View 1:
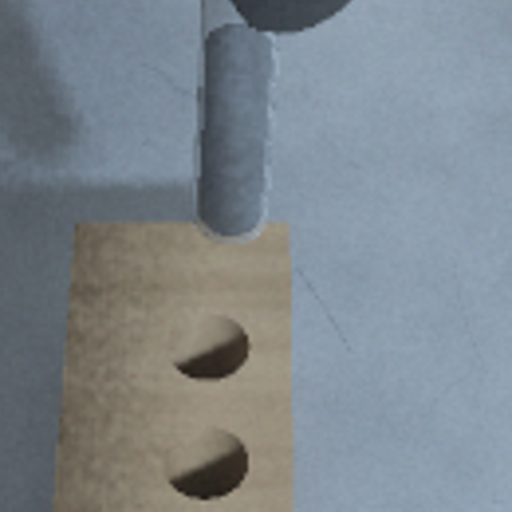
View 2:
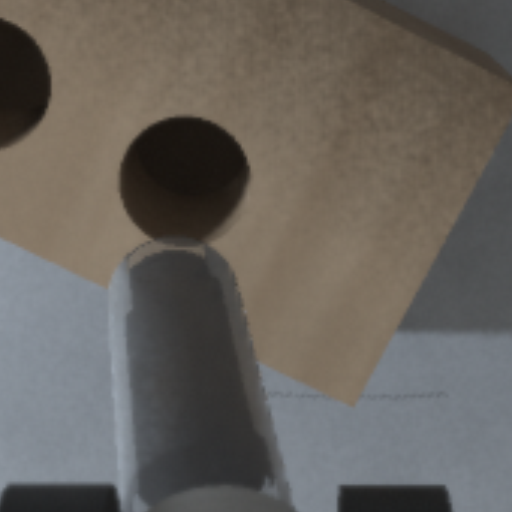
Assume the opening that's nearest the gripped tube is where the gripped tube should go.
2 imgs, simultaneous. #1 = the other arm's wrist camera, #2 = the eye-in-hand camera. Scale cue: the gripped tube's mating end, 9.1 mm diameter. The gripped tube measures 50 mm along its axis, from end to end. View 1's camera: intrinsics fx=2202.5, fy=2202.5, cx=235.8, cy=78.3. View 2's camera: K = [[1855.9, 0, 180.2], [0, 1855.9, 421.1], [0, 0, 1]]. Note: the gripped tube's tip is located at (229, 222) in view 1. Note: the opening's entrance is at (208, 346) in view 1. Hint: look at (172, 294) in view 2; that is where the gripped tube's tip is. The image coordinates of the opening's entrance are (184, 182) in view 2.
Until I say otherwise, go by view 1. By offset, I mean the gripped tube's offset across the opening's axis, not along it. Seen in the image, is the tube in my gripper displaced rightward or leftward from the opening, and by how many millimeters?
Rightward, 3 mm
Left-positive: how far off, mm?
-3 mm
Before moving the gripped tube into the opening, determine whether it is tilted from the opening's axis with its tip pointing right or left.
left
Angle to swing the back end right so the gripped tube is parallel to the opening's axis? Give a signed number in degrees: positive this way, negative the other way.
-3
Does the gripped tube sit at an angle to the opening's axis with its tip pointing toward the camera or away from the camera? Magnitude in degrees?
7° toward
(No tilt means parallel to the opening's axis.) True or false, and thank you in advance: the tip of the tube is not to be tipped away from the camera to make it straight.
False
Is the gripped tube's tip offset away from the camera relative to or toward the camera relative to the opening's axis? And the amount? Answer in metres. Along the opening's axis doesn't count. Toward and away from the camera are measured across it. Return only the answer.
0.001 m away
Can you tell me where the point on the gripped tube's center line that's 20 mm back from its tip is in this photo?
(236, 96)
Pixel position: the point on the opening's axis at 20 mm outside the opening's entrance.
(204, 249)
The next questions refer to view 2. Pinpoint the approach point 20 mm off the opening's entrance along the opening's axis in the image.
(175, 234)
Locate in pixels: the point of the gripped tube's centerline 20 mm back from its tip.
(190, 408)
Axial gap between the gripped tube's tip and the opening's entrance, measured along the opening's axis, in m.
0.024 m
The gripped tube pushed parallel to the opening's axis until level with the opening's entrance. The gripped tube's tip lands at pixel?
(184, 224)
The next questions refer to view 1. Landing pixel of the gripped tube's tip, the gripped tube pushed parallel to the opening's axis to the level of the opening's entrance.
(232, 337)
